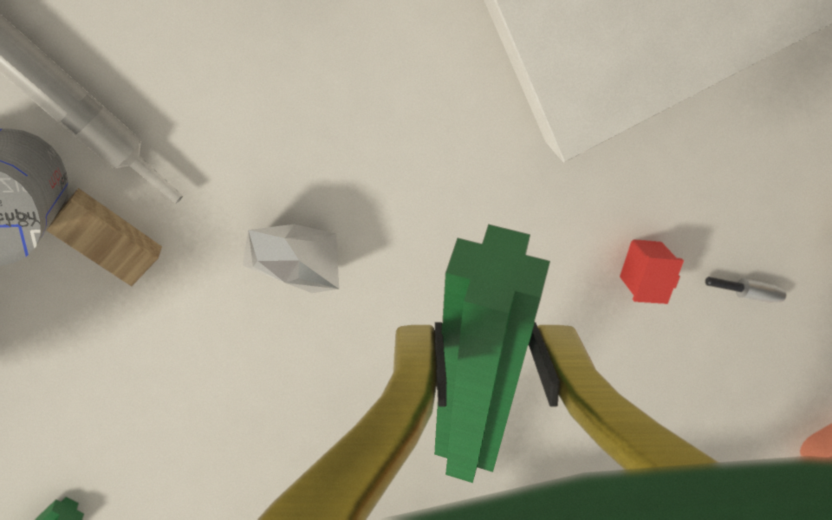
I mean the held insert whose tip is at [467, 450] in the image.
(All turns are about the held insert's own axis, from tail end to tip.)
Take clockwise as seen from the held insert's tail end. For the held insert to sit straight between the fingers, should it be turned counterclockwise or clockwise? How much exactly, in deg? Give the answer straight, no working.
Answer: counterclockwise, 17 deg
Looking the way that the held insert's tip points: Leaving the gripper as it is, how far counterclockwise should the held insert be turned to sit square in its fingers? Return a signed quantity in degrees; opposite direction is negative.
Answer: 17
